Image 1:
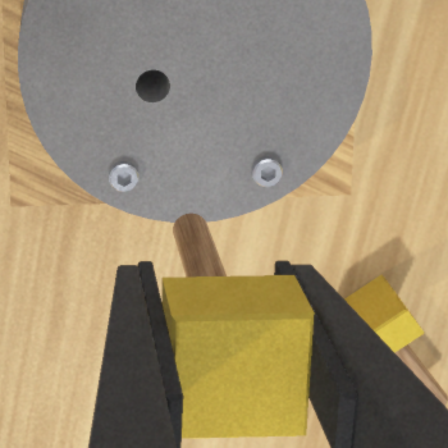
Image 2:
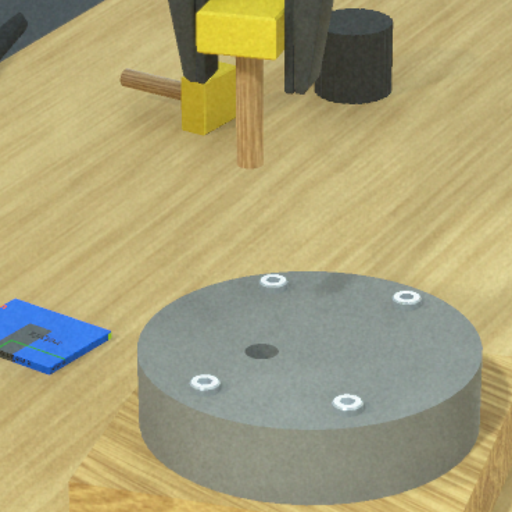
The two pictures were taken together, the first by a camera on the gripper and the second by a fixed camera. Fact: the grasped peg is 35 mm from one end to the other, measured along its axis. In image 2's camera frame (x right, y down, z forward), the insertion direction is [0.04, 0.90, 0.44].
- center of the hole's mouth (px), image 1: [152, 86]
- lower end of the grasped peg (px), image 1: [190, 229]
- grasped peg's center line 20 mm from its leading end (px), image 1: [215, 303]
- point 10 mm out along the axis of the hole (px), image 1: [159, 103]
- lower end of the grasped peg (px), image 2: [250, 163]
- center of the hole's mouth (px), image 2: [261, 351]
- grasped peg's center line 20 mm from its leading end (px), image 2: [249, 72]
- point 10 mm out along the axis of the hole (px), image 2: [261, 309]
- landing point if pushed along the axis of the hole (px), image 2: [251, 366]
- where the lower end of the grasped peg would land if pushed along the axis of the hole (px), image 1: [152, 118]
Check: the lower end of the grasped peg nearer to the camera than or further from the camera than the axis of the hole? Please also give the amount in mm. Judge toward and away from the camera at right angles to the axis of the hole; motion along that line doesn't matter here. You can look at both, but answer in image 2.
nearer, 6.9 mm
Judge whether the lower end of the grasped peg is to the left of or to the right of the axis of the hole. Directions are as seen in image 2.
left
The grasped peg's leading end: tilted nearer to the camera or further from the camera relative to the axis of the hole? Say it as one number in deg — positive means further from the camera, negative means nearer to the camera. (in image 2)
0
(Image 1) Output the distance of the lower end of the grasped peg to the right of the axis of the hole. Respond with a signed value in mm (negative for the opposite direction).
-2.3
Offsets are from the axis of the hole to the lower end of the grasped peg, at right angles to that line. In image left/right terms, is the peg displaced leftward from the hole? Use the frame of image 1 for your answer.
Yes
